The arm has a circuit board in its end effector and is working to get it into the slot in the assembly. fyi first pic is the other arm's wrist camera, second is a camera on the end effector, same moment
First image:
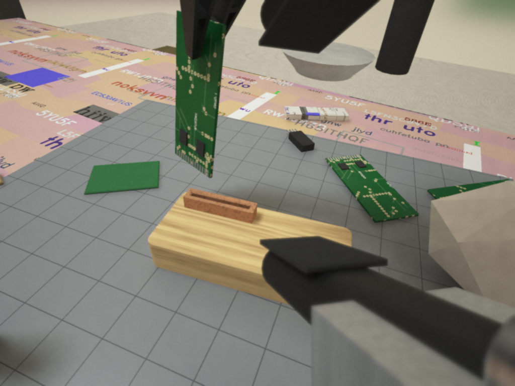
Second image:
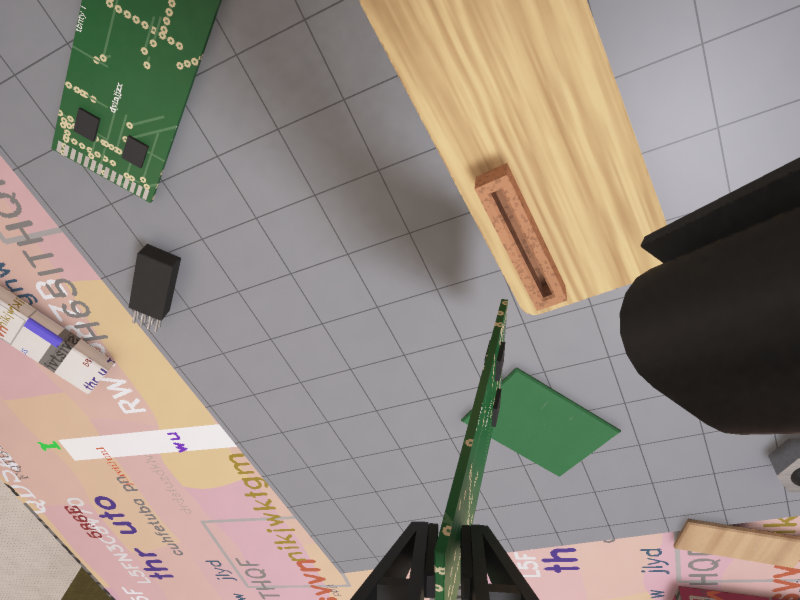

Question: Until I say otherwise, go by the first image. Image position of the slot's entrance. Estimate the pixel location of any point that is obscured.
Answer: (220, 200)

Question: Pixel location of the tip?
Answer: (192, 165)

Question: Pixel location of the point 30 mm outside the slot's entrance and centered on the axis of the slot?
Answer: (218, 147)

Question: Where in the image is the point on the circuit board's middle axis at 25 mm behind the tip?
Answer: (195, 121)

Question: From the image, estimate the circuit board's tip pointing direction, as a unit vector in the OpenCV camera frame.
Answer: [-0.16, 0.81, 0.56]

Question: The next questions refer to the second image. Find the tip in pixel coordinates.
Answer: (501, 349)

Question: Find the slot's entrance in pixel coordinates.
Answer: (523, 247)

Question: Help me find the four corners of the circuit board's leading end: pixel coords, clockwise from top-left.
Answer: (501, 298), (508, 299), (500, 394), (494, 393)

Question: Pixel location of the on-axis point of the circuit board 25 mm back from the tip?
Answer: (484, 417)

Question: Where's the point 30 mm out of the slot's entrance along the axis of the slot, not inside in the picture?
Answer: (525, 323)

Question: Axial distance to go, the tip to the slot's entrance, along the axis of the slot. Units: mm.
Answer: 6.3 mm

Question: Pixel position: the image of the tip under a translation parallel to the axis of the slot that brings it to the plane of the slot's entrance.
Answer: (501, 333)

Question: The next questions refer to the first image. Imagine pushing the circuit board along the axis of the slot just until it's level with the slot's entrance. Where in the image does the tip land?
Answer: (193, 175)

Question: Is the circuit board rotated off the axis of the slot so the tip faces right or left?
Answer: Left

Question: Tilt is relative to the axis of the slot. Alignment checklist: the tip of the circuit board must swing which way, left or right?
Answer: right

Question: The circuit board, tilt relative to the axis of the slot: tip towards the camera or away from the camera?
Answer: Towards

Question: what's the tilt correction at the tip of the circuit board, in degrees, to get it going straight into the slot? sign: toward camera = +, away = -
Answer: -3.3°

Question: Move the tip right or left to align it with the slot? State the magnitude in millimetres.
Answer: 12.7 mm right

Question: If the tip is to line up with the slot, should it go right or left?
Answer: Right

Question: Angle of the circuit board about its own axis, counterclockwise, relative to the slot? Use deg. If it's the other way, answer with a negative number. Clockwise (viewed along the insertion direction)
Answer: -27.4

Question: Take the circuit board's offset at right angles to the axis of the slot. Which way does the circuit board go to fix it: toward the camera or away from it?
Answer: Toward the camera, 22.7 mm.

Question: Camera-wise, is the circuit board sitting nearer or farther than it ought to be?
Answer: farther

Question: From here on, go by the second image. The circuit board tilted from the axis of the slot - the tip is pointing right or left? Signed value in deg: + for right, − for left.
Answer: 7.3

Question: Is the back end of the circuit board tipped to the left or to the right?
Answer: left
